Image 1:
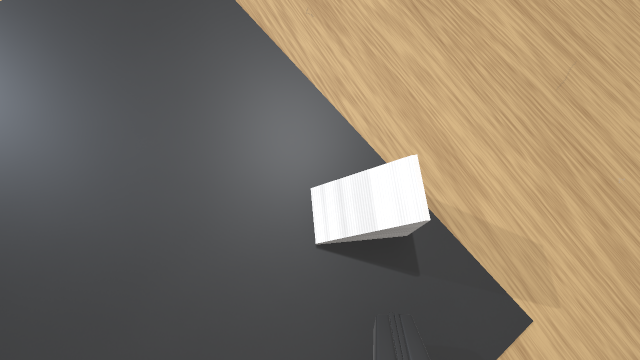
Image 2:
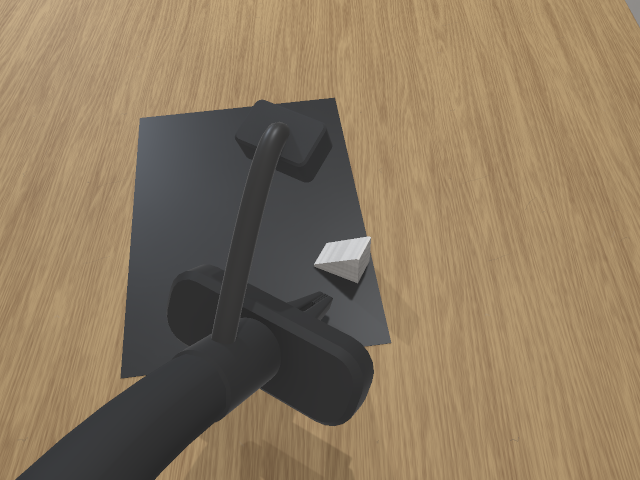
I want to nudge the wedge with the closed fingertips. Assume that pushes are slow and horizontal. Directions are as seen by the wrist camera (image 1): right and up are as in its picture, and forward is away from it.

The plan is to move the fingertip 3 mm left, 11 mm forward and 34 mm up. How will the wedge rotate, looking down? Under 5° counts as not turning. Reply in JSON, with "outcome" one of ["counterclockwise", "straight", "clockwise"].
{"outcome": "straight"}
